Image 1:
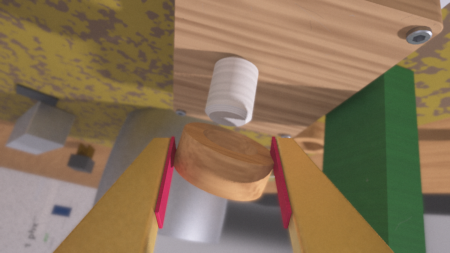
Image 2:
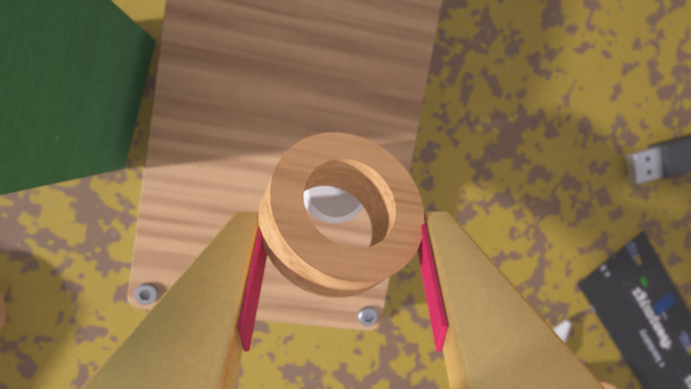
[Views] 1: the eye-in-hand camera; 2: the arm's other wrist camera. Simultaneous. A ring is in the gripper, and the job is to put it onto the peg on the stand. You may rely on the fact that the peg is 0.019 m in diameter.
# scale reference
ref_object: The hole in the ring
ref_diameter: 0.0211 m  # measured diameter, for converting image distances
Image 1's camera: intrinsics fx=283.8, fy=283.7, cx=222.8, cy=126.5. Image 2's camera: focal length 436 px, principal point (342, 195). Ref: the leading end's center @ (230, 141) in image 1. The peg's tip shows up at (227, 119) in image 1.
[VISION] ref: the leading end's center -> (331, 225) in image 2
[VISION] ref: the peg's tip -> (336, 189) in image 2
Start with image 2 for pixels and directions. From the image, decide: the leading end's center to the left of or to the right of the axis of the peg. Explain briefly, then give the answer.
Leading end at (331, 225), peg at (336, 189)
Gap along the axis ≈ 11.3 mm
Pushed straight on, it lands at (325, 217)
Its miss has a component of 11.8 px to the left
Scale that way ≈ 3.74 px/mm
Offset = 11.8 / 3.74 = 3.2 mm
Final answer: left

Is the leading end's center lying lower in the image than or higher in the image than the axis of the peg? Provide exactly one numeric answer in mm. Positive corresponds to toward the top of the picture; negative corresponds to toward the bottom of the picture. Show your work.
Leading end at (331, 225), peg at (336, 189)
Gap along the axis ≈ 11.3 mm
Pushed straight on, it lands at (325, 217)
Its miss has a component of 27.5 px toward the bottom of the picture
Scale that way ≈ 3.75 px/mm
Offset = 27.5 / 3.75 = 7.3 mm
Final answer: -7.3

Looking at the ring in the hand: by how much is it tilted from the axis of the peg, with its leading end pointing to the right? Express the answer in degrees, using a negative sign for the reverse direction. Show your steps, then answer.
Leading end at (331, 225)
10 mm back along its center line: (345, 208)
If it were straight, that would be at (338, 234)
The difference has a component of 8.9 px to the right
At about 4.5 px/mm, that's 8.9 / 4.5 = 2.0 mm
Its back end leans asin(2.0 / 10) = 12° that way, so its leading end points to the left
Final answer: -12

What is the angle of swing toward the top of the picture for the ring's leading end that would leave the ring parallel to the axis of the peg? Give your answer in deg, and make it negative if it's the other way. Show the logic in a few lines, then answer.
Leading end at (331, 225)
10 mm back along its center line: (345, 208)
If it were straight, that would be at (338, 234)
The difference has a component of 24.2 px toward the top of the picture
At about 4.5 px/mm, that's 24.2 / 4.5 = 5.4 mm
Its back end leans asin(5.4 / 10) = 33° that way, so its leading end points toward the bottom of the picture
Final answer: 33
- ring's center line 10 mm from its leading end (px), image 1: (221, 165)
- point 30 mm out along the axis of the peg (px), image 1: (213, 194)
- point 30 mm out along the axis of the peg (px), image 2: (361, 206)
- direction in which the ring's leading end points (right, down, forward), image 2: [-0.34, 0.43, 0.83]
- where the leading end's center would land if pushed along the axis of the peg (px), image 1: (235, 113)

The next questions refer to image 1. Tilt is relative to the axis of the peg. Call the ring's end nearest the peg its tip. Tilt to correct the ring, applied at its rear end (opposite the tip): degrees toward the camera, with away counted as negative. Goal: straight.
34°

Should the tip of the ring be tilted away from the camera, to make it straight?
Yes
